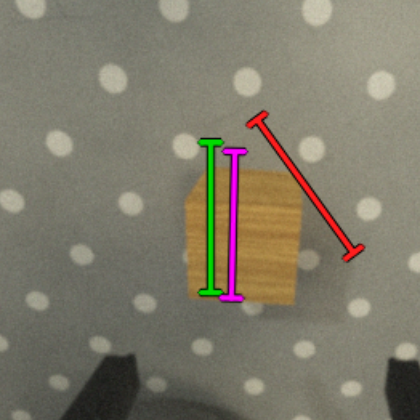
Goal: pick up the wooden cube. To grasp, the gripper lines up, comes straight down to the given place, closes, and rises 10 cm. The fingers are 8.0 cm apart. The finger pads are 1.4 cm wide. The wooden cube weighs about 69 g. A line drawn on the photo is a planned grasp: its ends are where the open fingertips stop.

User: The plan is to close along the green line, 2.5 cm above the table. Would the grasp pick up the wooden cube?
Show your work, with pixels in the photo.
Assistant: Open fingertips: (210, 292) and (210, 142)
Way in: clear.
The fingers overlap it by 2.4 cm from their tips.
Width at the pads: 4.8 cm
Once gripped, the pads press on it head-on.
Weight: about 69 g
Center of mass: (248, 231), 2.1 cm horizontally from the middle of where it's gripped
The pads can hold that.
Answer: Yes.
